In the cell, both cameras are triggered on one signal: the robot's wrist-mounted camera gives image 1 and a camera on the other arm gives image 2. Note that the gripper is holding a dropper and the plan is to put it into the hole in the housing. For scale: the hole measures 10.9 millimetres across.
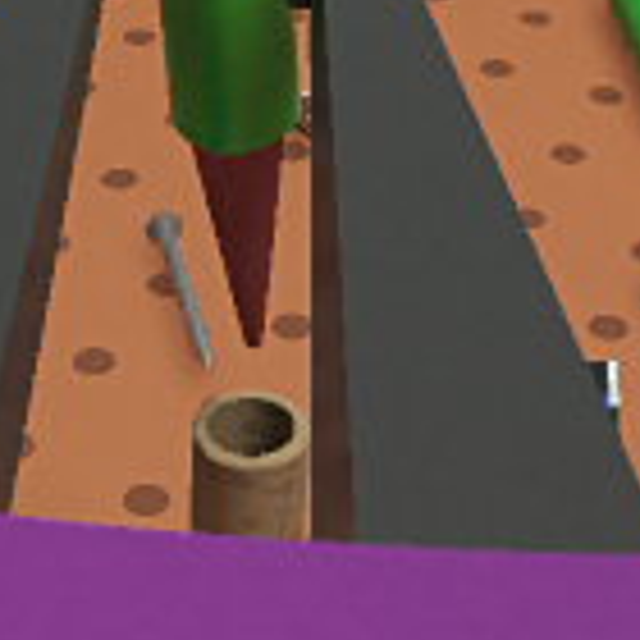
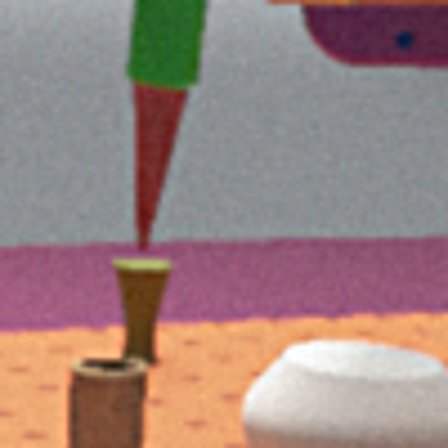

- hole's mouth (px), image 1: (251, 426)
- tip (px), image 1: (253, 342)
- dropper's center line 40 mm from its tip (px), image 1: (229, 42)
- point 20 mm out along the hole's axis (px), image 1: (255, 298)
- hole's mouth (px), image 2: (108, 364)
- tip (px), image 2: (141, 250)
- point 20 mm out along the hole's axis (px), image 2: (112, 255)
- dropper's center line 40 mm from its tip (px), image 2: (167, 33)
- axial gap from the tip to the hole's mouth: 20.2 mm
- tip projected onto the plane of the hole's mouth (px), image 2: (137, 358)
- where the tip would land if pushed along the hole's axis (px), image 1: (249, 472)

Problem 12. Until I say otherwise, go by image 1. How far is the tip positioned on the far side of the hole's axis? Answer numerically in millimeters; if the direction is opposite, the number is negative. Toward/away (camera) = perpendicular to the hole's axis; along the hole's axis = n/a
-8.3

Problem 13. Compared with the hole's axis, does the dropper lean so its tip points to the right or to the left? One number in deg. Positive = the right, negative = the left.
5

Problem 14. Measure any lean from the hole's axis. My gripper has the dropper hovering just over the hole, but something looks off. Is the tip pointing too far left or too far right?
Too far right.

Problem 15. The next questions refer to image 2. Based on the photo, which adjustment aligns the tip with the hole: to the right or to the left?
left

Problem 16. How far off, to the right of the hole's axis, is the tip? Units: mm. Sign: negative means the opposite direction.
5.2
